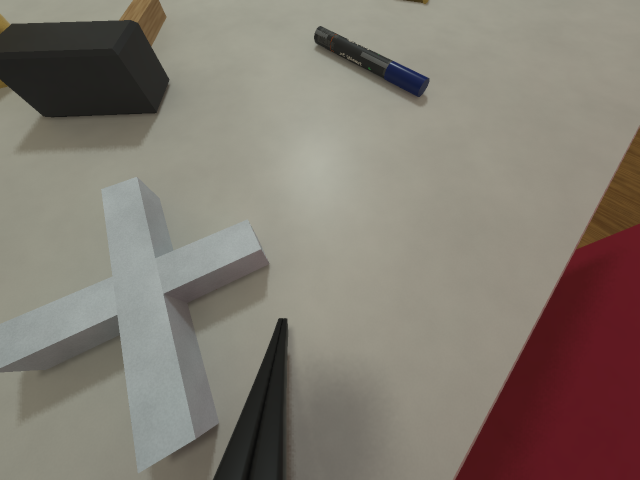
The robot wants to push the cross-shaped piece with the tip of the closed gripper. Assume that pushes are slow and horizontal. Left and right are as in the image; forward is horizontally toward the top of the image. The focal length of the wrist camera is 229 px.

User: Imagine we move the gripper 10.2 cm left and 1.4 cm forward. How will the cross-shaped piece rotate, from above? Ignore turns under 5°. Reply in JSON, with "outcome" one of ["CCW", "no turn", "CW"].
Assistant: {"outcome": "CW"}

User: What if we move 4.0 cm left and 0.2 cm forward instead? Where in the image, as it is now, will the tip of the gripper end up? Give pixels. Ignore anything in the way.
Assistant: [205, 319]

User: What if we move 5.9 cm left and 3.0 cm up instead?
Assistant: [123, 315]
